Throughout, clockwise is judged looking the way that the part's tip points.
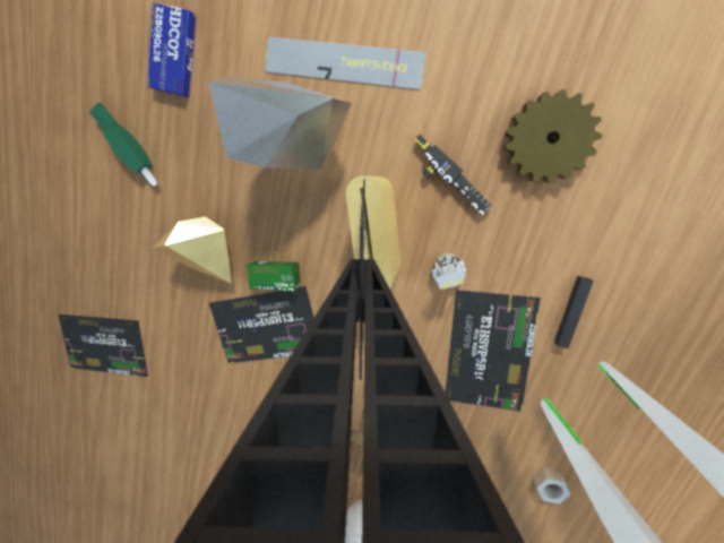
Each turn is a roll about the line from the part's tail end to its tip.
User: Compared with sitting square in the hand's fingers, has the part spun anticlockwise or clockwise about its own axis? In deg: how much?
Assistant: 0°
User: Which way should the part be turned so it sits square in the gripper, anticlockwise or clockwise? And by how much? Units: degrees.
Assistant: 0°
